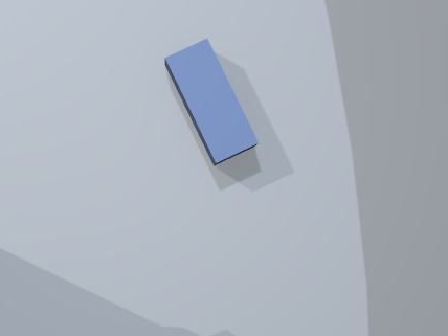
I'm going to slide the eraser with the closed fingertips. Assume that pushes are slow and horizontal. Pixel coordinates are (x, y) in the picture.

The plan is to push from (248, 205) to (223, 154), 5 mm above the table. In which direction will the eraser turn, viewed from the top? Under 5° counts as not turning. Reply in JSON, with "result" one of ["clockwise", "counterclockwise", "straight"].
{"result": "straight"}
